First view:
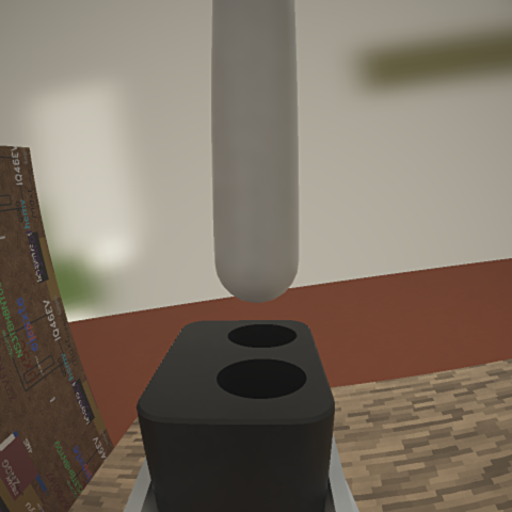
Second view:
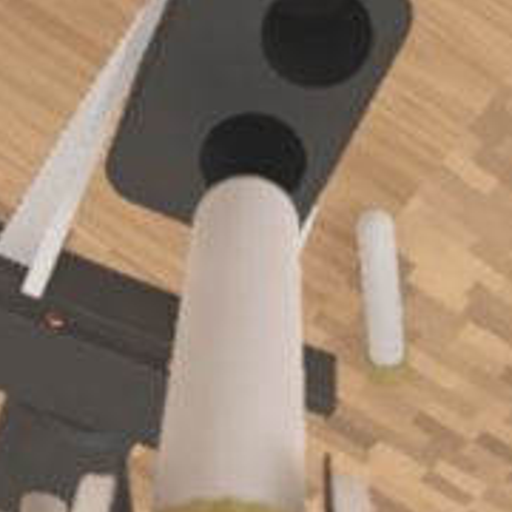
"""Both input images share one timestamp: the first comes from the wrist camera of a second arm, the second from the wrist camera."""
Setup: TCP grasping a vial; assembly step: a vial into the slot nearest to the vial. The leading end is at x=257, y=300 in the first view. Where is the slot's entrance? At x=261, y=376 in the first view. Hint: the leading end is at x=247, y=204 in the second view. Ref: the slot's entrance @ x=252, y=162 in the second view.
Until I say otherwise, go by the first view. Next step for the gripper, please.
It's lined up and straight, so push it straight in.
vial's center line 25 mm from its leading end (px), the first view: x=255, y=189
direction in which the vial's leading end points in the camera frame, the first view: [0.01, 0.96, 0.28]
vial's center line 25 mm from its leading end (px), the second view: x=242, y=276
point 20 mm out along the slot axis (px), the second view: x=250, y=208
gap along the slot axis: 19.2 mm
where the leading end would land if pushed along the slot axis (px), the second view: x=250, y=160
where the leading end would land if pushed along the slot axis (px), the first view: x=258, y=376

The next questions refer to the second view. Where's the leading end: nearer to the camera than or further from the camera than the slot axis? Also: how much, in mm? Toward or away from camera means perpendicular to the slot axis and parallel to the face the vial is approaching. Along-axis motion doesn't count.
0.3 mm nearer
